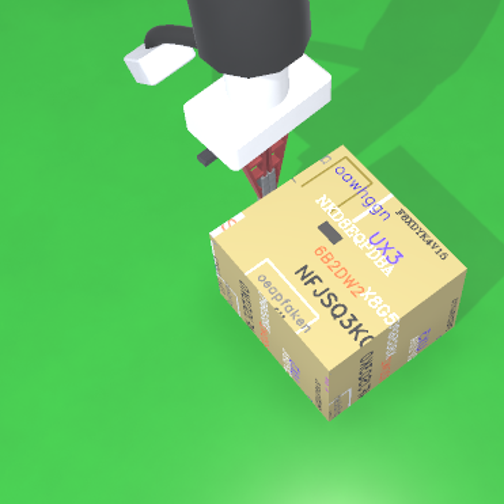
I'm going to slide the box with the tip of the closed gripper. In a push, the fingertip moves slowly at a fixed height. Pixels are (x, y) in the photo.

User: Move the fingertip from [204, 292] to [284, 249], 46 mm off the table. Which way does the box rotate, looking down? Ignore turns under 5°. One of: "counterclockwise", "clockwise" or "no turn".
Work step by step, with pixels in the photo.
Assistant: In the photo, it goes mostly right.
The center of mass is at [336, 281].
The push's line passes above the center of mass.
Pushing right, above the center of mass, turns it clockwise.
Answer: clockwise
